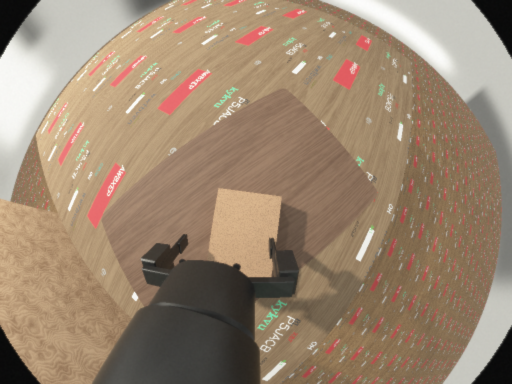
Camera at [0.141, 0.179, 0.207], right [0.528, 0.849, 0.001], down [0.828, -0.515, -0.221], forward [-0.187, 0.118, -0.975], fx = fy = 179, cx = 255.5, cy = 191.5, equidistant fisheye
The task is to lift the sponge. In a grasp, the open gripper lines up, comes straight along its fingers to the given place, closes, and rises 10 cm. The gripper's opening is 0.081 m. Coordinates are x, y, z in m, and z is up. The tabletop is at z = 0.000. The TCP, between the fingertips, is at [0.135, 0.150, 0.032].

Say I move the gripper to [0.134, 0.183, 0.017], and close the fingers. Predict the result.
A finger hits the sponge on the way in.
